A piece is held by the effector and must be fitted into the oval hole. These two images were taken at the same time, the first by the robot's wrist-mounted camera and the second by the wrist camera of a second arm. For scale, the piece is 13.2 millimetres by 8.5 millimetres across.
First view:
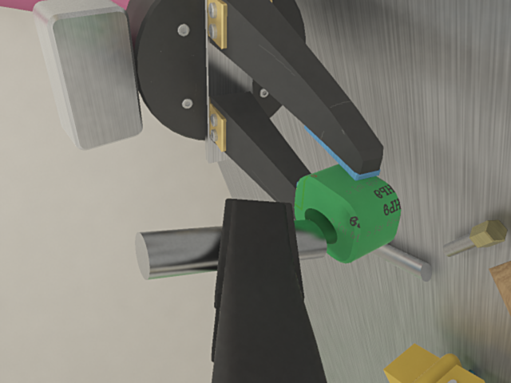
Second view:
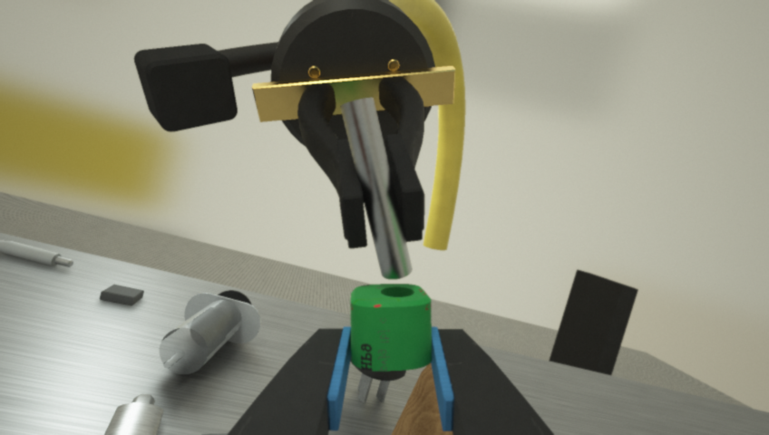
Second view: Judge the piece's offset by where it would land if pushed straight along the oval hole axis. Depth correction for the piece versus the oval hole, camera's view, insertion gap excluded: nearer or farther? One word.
nearer
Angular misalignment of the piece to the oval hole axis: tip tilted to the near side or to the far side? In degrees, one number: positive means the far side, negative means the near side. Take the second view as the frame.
11
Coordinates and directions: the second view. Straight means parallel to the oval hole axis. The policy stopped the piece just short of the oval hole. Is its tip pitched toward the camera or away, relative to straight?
Its tip is pitched away from the camera.
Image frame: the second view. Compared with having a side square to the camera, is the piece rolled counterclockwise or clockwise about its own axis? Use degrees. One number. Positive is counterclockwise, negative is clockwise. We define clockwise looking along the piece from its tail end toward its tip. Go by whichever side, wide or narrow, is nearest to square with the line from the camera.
3
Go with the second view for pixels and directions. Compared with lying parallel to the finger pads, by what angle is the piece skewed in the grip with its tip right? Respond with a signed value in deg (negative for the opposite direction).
7
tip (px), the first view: x=312, y=238
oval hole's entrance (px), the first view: x=320, y=226
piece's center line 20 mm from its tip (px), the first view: x=245, y=245
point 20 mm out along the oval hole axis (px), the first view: x=260, y=252
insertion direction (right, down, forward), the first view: [0.83, -0.30, 0.48]
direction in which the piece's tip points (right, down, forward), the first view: [0.88, -0.03, 0.47]
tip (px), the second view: x=396, y=270
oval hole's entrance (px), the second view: x=397, y=291
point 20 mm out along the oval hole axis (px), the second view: x=396, y=215
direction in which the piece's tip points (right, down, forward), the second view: [0.23, 0.95, 0.19]
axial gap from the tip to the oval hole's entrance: 5.1 mm
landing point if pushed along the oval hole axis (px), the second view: x=397, y=289
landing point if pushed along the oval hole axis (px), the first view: x=327, y=231
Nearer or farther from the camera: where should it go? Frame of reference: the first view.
farther
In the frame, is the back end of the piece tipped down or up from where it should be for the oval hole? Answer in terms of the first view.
up
